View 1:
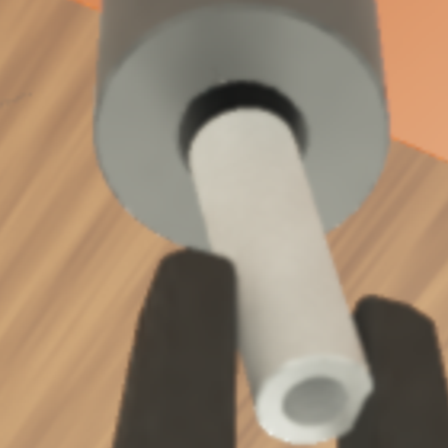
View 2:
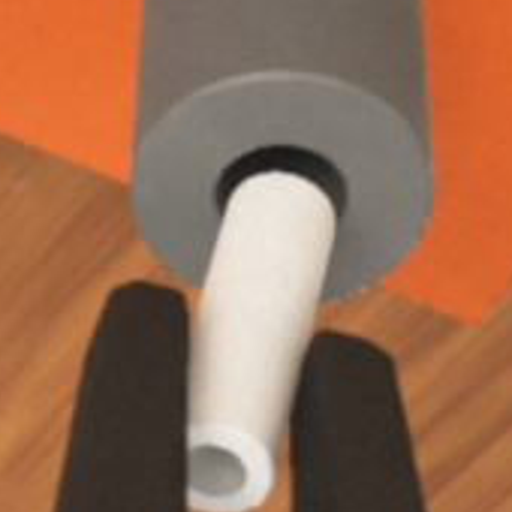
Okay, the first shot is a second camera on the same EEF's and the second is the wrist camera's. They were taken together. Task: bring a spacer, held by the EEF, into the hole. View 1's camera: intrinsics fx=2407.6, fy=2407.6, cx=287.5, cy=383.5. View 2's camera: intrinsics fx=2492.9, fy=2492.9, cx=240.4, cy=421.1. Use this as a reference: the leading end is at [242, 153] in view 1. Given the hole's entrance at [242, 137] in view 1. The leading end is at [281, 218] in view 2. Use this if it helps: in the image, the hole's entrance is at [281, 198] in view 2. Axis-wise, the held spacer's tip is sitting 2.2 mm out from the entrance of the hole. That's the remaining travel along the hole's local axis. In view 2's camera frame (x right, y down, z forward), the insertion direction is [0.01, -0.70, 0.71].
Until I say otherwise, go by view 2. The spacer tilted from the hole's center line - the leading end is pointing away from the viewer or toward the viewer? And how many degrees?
4° away
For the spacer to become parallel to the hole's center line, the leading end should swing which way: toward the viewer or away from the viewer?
toward
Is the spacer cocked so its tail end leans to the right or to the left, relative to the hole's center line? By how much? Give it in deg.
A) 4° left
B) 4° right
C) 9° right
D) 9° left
D
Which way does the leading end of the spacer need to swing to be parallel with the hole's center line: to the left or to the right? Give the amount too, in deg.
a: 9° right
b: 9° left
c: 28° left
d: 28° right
b
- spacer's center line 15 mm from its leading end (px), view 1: [280, 283]
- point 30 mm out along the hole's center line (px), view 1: [247, 390]
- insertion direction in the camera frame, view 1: [-0.03, -0.62, 0.79]
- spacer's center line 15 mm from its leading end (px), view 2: [245, 350]
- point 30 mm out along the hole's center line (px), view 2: [281, 502]
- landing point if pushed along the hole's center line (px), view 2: [281, 198]
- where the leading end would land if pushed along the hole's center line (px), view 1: [242, 137]
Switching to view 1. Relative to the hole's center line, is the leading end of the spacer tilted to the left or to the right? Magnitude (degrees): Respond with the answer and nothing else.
9° left
